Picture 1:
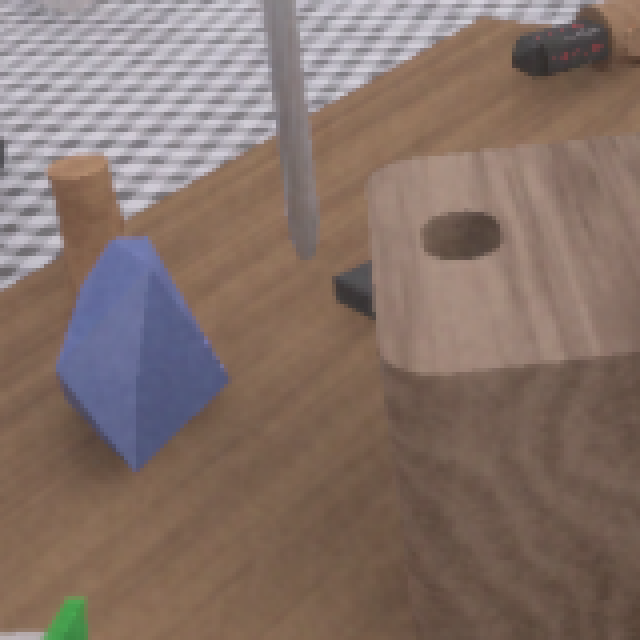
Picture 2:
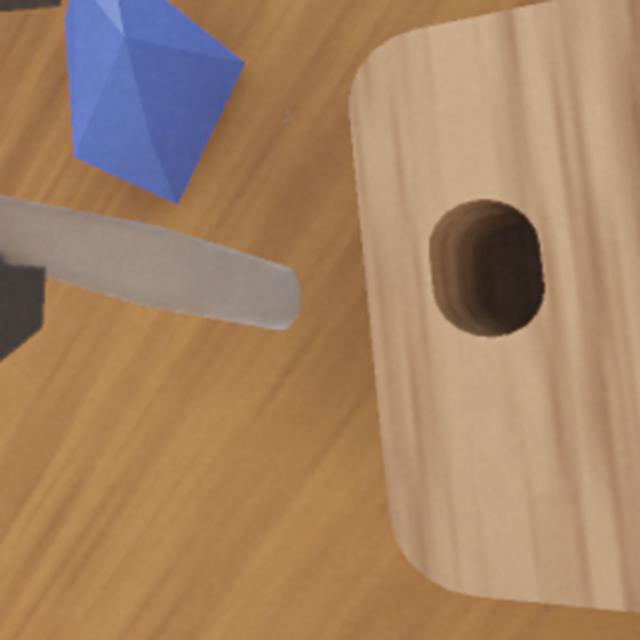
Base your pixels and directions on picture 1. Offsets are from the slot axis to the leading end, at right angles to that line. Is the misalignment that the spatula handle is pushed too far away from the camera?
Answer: No
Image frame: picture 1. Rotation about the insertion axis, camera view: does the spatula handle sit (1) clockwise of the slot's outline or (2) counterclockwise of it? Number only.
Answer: 1
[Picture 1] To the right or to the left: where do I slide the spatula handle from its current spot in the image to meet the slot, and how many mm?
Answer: To the right, 22 mm
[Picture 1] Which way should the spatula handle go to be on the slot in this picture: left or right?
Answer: right
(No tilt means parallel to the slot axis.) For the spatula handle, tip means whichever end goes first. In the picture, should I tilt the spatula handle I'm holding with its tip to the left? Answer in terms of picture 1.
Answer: No
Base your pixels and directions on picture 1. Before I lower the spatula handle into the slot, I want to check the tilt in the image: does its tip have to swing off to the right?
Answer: Yes
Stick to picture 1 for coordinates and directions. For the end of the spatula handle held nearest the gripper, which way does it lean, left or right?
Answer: right
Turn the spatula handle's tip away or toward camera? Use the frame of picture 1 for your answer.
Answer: away
